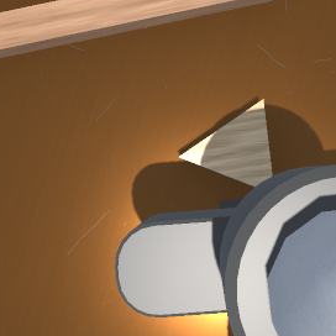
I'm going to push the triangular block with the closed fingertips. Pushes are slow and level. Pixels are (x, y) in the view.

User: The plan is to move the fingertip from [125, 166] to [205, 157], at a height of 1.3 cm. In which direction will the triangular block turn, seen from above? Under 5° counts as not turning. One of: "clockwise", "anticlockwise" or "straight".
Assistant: straight
